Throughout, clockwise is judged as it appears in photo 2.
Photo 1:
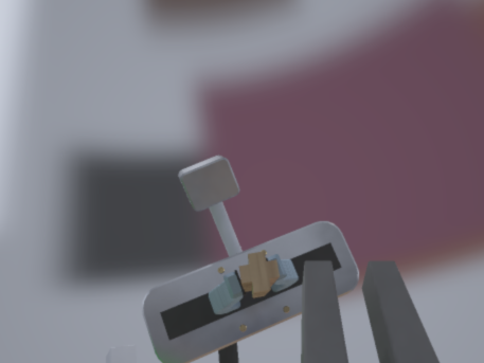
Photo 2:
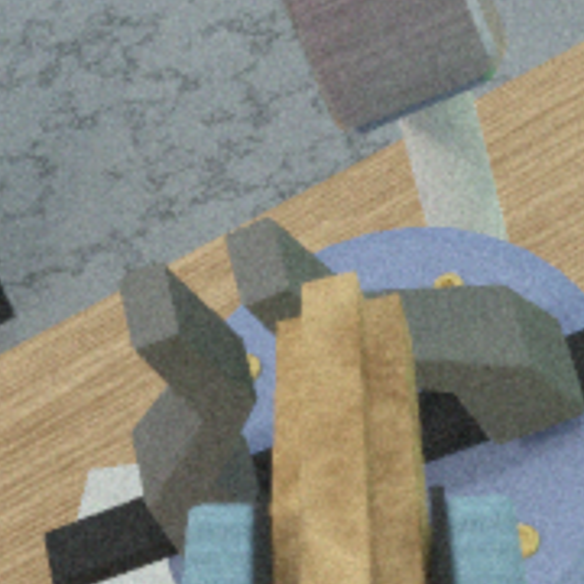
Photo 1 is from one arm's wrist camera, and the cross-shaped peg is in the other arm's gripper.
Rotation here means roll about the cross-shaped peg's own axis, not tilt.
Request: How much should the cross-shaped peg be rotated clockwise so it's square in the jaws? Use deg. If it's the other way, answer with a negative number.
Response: 13
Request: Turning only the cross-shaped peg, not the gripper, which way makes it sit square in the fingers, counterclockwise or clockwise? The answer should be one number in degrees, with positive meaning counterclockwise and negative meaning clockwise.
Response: -13
